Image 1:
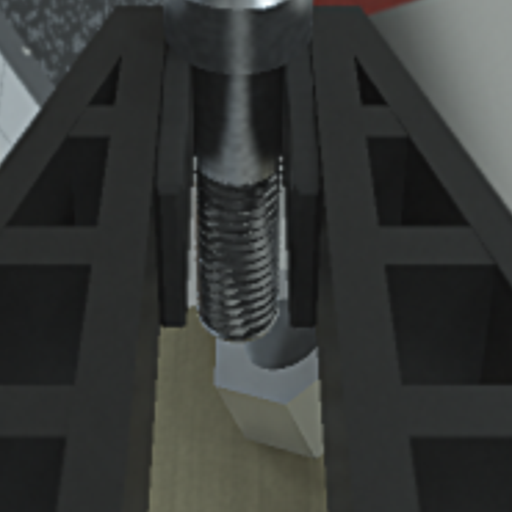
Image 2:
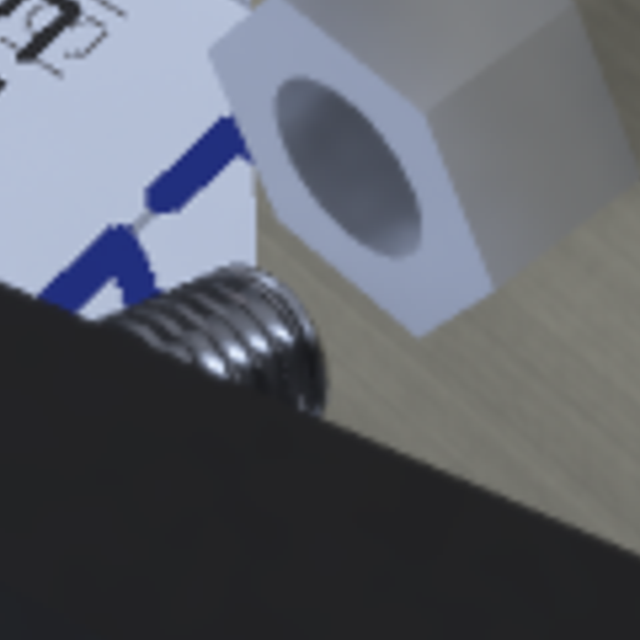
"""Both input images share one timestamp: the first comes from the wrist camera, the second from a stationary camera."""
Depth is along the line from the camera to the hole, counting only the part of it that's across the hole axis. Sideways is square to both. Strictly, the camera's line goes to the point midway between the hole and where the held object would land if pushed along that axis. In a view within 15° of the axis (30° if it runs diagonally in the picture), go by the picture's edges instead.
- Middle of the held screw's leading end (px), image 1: (238,312)
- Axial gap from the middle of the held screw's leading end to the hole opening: 8 mm
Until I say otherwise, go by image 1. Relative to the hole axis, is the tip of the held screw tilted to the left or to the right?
Left
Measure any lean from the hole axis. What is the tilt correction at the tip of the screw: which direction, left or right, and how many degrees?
Right, 20°
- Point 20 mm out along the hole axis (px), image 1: (210,194)
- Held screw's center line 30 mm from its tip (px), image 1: (238,62)
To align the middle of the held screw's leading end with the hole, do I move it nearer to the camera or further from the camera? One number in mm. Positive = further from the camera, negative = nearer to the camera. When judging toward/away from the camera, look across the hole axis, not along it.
3
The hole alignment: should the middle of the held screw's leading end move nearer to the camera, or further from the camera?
Further
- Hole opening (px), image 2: (347,168)
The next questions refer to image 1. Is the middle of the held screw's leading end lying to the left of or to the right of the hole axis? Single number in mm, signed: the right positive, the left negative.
-3
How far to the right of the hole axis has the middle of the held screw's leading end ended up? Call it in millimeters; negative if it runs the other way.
-3
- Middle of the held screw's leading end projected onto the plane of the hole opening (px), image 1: (267,366)
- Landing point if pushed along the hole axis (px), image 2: (408,246)
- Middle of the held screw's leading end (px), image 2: (263,355)
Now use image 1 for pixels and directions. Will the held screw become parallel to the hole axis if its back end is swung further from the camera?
Yes
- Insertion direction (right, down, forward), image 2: [0.70, -0.54, 0.47]
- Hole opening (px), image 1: (284,332)
